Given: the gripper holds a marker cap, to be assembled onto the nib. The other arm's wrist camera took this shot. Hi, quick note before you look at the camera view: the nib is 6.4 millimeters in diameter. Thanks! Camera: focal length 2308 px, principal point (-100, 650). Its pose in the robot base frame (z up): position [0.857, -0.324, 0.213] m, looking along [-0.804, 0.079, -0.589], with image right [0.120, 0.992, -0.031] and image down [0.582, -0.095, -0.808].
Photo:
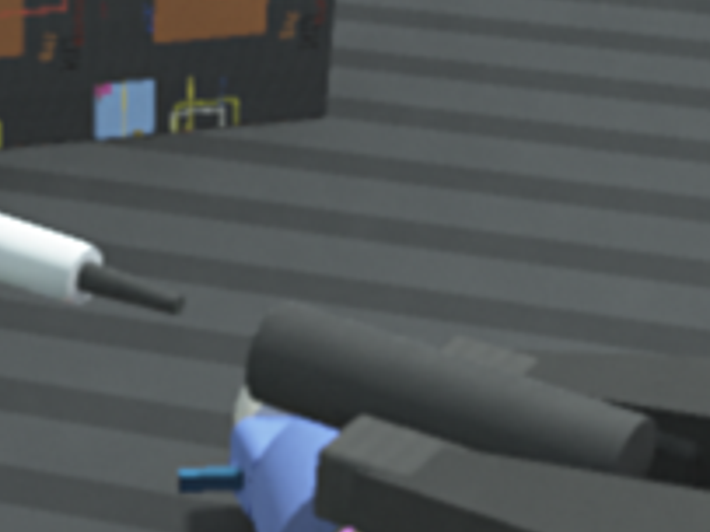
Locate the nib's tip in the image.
(179, 306)

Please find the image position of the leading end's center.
(271, 351)

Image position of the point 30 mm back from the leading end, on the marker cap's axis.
(564, 451)

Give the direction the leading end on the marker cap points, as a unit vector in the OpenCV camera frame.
[-0.78, -0.36, 0.52]

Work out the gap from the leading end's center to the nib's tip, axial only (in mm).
10.4 mm

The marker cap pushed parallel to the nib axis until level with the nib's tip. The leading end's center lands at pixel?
(178, 321)

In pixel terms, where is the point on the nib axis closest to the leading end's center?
(272, 335)

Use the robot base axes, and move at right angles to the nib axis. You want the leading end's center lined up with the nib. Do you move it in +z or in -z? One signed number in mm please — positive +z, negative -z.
+1.7

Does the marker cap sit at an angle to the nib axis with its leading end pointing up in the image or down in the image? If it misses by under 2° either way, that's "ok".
ok

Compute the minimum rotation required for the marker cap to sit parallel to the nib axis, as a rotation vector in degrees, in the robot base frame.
[0, 0, 0]

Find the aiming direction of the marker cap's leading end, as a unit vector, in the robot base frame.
[-0.72, -0.70, 0.01]

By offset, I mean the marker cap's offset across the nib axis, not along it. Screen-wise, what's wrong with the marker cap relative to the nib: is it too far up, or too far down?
It's too far down on the screen.

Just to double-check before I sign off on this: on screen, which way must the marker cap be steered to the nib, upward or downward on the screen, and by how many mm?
Upward, 1.4 mm

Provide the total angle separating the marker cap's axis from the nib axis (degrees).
0.7°
